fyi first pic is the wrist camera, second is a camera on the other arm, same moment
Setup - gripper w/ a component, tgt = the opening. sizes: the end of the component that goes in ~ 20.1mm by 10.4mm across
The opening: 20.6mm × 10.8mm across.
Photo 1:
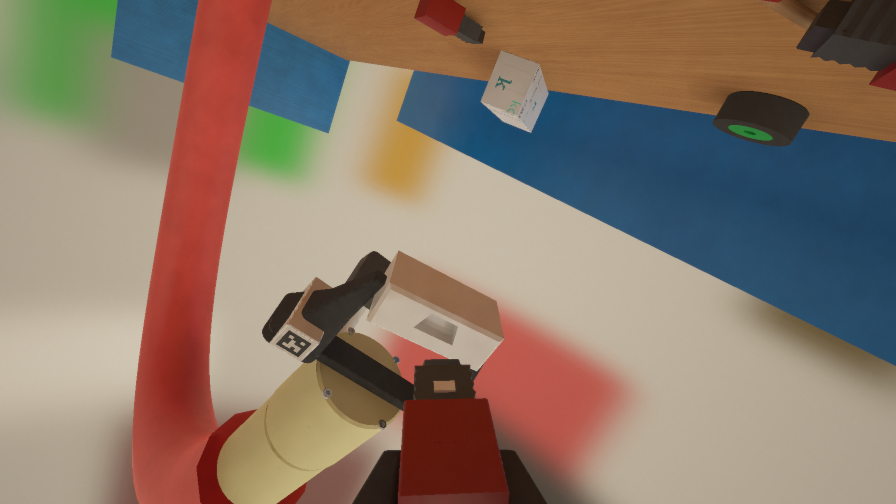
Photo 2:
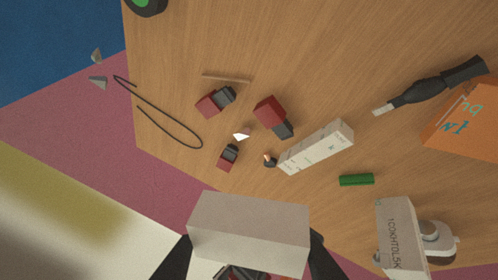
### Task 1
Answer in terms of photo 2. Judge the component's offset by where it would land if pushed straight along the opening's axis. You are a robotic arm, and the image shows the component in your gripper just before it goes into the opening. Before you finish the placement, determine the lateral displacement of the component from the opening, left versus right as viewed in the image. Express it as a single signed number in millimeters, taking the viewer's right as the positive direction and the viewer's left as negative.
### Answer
-2 mm

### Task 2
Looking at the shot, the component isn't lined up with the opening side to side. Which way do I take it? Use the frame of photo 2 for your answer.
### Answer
Right

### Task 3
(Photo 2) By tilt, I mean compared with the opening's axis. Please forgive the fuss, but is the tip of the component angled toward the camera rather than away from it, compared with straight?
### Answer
Yes

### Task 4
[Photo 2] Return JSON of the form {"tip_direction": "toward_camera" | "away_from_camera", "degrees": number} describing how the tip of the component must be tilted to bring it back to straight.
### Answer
{"tip_direction": "away_from_camera", "degrees": 6.7}
